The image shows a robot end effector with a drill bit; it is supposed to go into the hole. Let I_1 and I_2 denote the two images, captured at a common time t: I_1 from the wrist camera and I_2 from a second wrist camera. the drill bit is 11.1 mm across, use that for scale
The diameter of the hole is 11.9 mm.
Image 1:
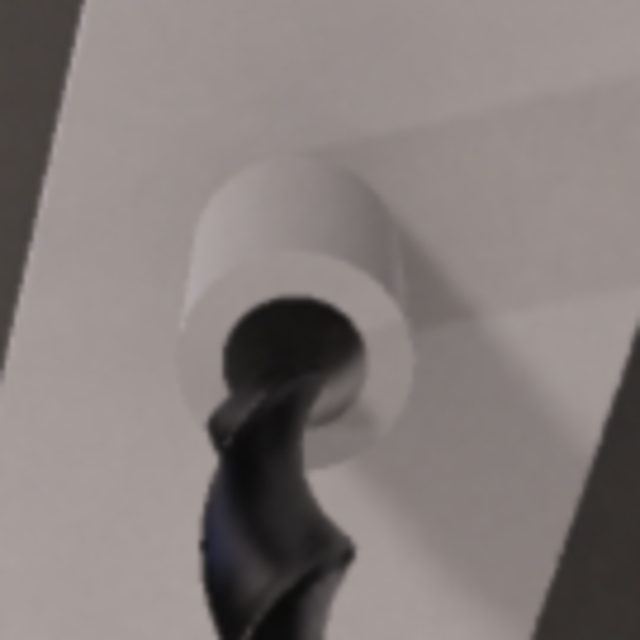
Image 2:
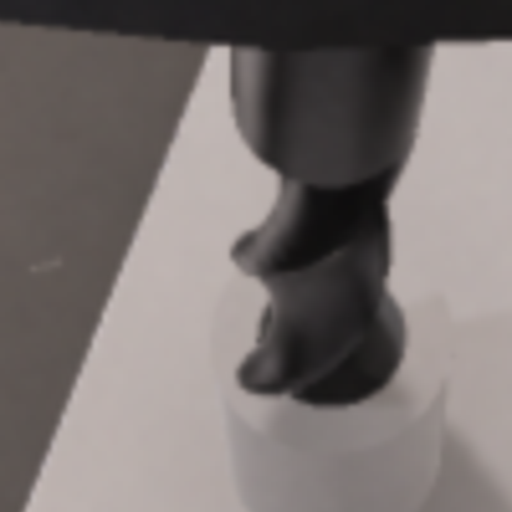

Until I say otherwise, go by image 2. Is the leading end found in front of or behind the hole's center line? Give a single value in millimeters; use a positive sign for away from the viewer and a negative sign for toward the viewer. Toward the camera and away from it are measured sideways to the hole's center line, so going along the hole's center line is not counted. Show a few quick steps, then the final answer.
Image 2: leading end at [301, 352], hole at [332, 336]
Image 1: leading end at [266, 403], hole at [295, 364]
Let g be the gap along the axis, d the offset away from image 2's camera, and s the offset to the right in image 2
s ≈ -2.5 mm
In image 2 it looks -1.1 mm out along the axis: 0.36 g + 0.93 d + 0.02 s = -1.1
In image 1 it looks 3.2 mm out along the axis: 0.37 g - 0.92 d - 0.1 s = 3.2
Solving: g = 2.6 mm, d = -2.1 mm
Final answer: -2.1

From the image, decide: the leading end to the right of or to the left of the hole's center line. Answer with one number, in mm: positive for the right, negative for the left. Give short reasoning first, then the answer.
Leading end at [301, 352], hole at [332, 336]
Gap along the axis ≈ 2.6 mm
Pushed straight in, it lands at [301, 364]
Its miss has a component of 31.5 px to the left
Scale that way ≈ 12.63 px/mm
Offset = 31.5 / 12.63 = 2.5 mm
Final answer: -2.5

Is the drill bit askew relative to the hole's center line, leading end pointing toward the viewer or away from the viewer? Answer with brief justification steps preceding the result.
If it were straight, the drill bit would be seen about 21° from end-on
It's seen about 17° from end-on
Its tail end leans 21 - 17 = 4° toward the viewer, so its leading end points away from the viewer
Final answer: away

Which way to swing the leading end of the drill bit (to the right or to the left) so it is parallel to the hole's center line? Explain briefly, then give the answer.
Leading end at [301, 352]
50 mm back along its center line: [327, 99]
If it were straight, that would be at [284, 45]
The difference has a component of 41.1 px to the right
At about 17.23 px/mm, that's 41.1 / 17.23 = 2.4 mm
Its tail end leans asin(2.4 / 50) = 3° that way, so its leading end points to the left
Final answer: right
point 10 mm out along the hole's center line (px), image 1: [294, 412]
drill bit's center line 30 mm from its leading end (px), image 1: [282, 605]
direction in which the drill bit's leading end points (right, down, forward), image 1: [-0.05, -0.44, 0.90]
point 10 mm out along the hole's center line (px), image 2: [331, 288]
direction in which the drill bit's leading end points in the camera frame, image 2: [-0.14, 0.44, 0.89]
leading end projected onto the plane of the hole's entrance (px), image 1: [267, 391]
